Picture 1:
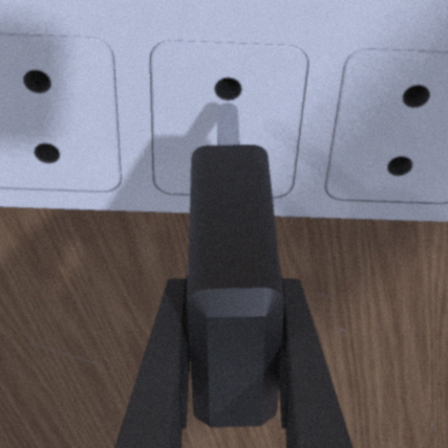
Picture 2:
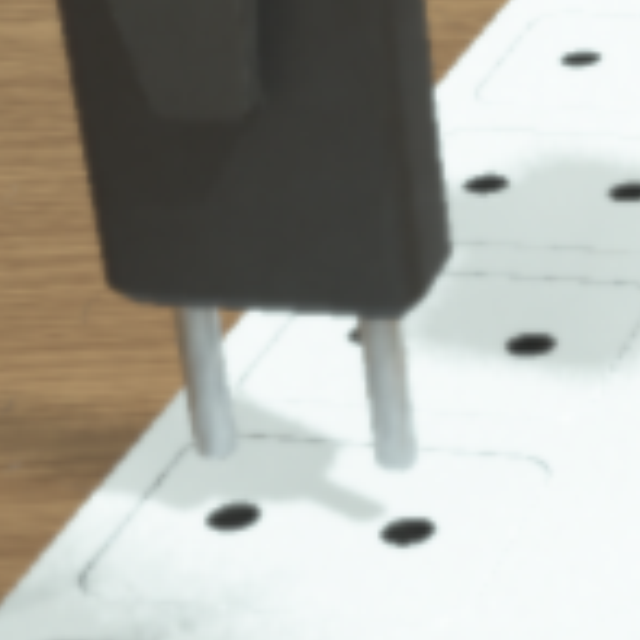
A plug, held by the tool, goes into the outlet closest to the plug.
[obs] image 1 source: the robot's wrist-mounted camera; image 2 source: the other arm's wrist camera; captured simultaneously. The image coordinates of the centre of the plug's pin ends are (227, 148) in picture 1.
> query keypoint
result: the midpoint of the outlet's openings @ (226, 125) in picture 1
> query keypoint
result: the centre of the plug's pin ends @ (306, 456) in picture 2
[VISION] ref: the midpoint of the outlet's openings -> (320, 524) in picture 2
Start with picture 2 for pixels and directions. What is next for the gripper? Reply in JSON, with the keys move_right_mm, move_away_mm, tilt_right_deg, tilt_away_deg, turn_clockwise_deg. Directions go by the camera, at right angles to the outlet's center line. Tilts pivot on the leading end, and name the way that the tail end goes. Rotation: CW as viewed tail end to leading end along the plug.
{"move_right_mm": 0.3, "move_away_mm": 0.2, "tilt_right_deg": 0, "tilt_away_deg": 2, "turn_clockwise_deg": 3}
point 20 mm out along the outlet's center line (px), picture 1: (225, 182)
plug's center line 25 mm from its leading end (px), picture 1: (230, 225)
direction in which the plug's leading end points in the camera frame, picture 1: [-0.03, -0.62, 0.78]
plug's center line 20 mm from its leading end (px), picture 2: (282, 280)
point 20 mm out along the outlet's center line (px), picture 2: (293, 350)
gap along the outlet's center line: 8.1 mm
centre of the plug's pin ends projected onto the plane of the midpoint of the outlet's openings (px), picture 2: (317, 525)
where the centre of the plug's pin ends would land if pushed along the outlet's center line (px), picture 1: (227, 126)
